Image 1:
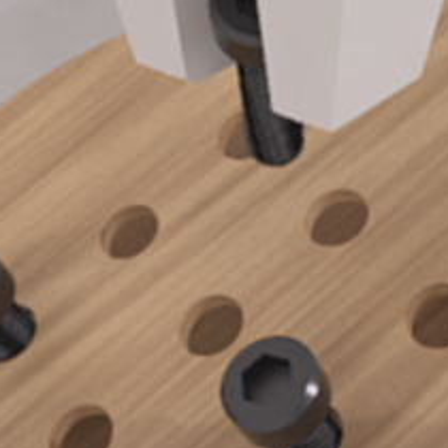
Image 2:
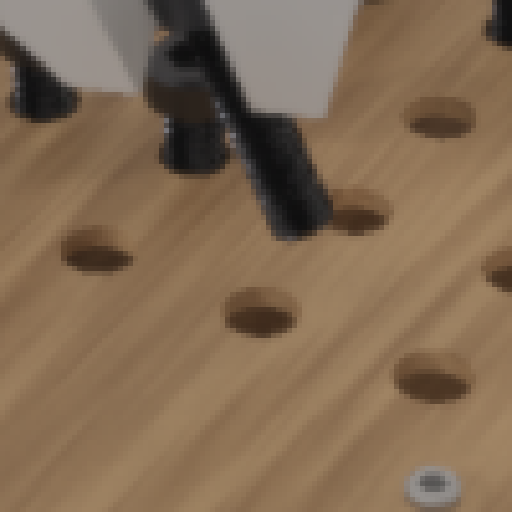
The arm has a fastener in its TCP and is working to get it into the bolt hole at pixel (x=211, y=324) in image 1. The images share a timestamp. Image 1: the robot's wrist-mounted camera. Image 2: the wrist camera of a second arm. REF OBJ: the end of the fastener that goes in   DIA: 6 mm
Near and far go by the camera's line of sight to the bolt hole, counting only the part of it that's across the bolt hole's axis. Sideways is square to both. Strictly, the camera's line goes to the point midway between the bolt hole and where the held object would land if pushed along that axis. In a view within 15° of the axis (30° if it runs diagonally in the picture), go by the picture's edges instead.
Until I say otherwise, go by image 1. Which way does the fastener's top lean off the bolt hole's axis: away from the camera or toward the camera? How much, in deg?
Toward, 18°
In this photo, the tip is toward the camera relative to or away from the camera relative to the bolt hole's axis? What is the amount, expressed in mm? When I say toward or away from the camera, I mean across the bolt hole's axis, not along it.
Away, 6.2 mm
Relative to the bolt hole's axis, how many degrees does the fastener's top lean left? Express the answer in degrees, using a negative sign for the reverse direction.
-9
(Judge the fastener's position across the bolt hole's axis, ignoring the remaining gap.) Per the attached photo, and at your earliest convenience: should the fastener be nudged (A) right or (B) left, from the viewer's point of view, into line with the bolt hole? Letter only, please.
B
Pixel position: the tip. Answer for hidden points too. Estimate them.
(275, 142)
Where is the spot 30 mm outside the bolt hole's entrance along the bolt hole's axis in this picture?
(83, 156)
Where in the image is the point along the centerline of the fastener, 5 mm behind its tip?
(273, 119)
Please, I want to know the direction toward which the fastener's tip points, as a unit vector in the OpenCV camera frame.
[0.05, 0.49, 0.87]
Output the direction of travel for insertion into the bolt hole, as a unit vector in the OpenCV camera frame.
[0.34, 0.62, 0.71]
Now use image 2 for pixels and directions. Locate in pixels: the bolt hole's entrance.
(354, 210)
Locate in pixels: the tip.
(303, 222)
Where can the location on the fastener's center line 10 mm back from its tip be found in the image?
(262, 128)
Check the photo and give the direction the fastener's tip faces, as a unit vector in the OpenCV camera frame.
[0.39, 0.86, 0.33]
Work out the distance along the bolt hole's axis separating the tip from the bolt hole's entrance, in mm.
10.8 mm
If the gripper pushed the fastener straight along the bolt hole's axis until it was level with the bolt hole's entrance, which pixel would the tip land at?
(304, 321)
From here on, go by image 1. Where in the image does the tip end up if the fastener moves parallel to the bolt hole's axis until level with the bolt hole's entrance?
(309, 201)
